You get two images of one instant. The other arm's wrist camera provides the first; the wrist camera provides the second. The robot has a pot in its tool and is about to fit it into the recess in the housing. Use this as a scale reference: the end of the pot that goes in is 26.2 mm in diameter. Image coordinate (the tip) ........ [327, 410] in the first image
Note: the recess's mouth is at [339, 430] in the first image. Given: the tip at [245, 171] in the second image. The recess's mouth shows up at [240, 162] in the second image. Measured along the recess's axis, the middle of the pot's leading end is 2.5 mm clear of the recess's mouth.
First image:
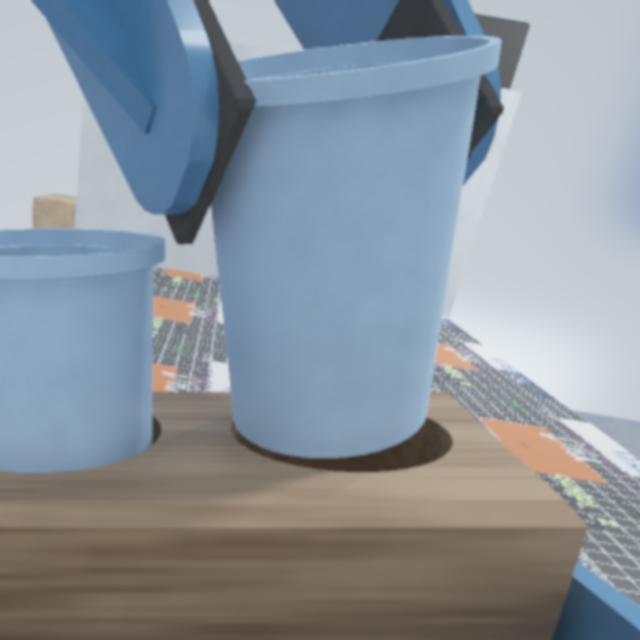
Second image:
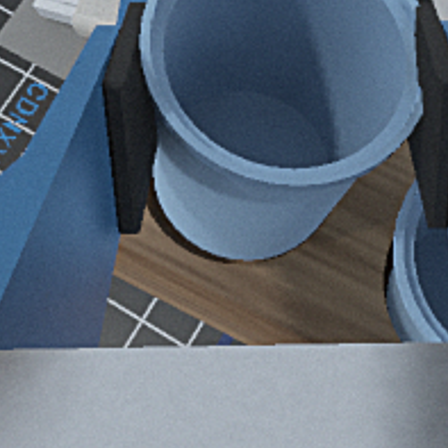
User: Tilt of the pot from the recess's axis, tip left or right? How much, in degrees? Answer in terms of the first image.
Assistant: 4° right
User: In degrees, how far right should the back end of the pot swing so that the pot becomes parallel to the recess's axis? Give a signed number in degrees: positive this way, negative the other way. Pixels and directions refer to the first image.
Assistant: +4
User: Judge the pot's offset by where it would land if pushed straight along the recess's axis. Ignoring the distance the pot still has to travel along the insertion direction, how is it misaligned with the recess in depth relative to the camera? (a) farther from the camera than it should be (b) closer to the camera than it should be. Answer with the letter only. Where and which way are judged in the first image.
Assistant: a
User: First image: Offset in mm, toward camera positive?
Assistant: -1.1 mm
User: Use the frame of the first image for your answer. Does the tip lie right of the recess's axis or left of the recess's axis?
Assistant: Left
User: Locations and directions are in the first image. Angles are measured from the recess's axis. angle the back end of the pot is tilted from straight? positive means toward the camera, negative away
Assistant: +9°
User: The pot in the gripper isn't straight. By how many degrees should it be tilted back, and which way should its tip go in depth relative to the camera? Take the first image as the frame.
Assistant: 9°, tip toward the camera
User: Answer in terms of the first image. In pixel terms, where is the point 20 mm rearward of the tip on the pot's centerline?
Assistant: [331, 258]
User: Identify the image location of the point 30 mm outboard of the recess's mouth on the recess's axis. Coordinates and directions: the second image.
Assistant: [229, 91]
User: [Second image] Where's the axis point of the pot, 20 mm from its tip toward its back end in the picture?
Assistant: [264, 116]
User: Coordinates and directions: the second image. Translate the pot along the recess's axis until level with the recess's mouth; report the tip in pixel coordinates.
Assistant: [246, 175]
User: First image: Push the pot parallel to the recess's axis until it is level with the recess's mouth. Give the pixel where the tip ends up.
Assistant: [325, 427]
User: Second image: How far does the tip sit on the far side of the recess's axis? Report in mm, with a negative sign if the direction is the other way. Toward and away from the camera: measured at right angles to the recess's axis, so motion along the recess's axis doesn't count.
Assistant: -2.1
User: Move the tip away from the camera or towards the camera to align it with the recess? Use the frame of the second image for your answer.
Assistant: Away
